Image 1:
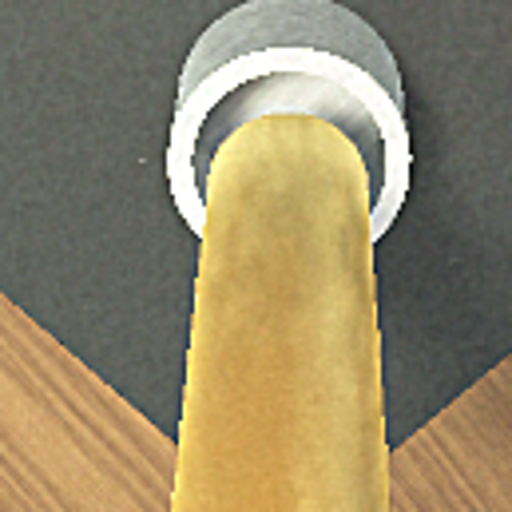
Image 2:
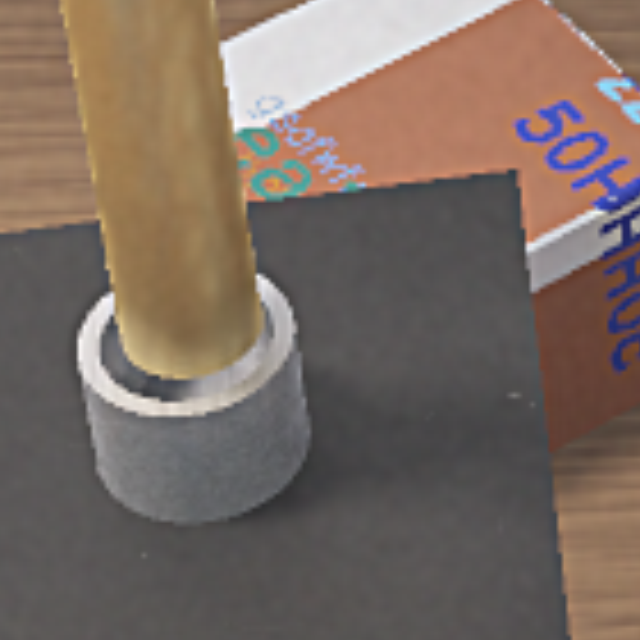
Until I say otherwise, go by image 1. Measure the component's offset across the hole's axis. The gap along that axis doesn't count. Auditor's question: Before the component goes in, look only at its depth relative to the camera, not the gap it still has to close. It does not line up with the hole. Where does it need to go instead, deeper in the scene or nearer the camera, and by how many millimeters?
Nearer the camera, 1 mm
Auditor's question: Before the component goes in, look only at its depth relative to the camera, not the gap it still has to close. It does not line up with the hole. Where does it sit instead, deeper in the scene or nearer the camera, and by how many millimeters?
Deeper in the scene, 1 mm
